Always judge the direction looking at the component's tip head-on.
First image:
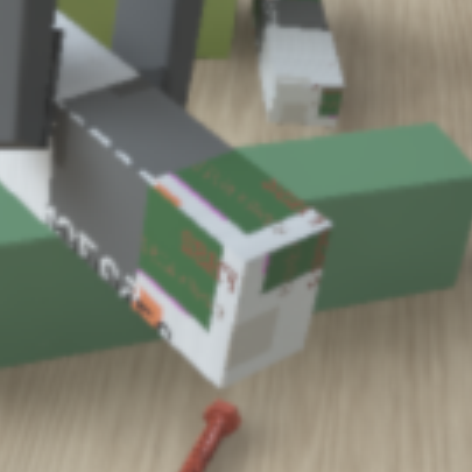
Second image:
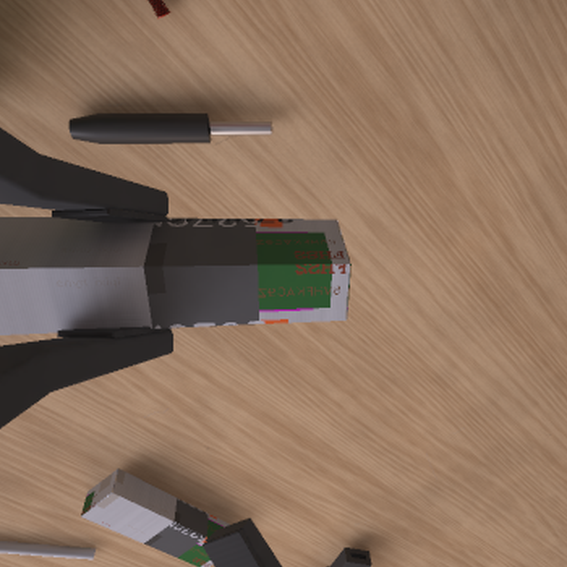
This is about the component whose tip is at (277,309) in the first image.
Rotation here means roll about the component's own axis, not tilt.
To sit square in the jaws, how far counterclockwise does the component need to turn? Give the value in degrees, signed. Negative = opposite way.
-31

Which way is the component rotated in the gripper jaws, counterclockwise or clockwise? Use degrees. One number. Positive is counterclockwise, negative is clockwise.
31
